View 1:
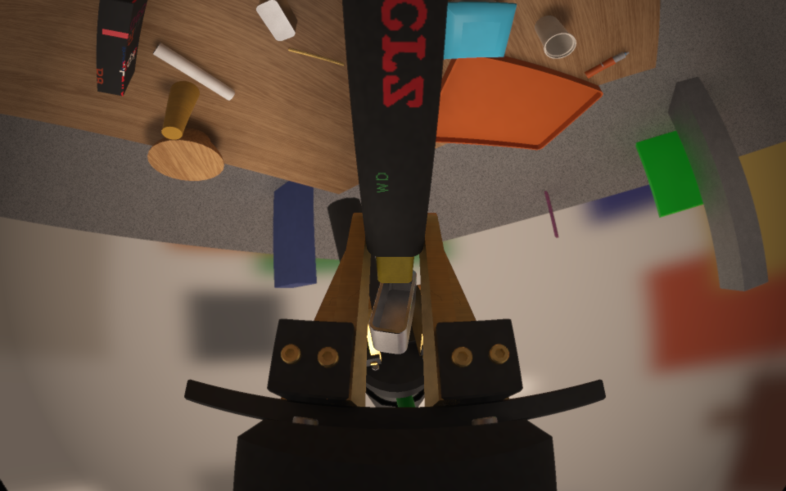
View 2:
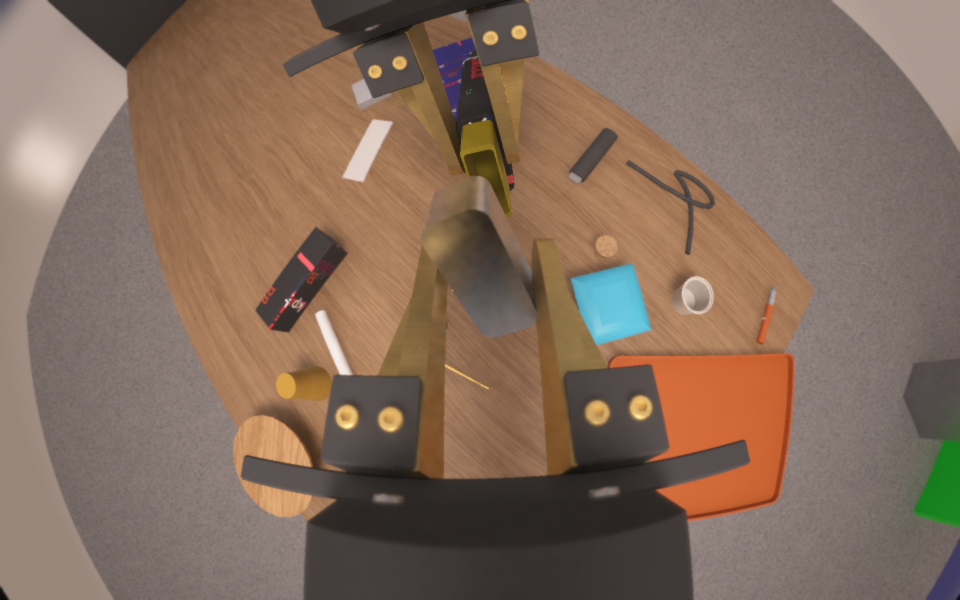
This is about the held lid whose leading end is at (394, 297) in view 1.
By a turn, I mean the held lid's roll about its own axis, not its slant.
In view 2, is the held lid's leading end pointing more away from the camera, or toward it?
away
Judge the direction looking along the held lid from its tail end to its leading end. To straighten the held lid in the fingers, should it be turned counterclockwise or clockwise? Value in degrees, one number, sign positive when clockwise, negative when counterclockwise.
22.0
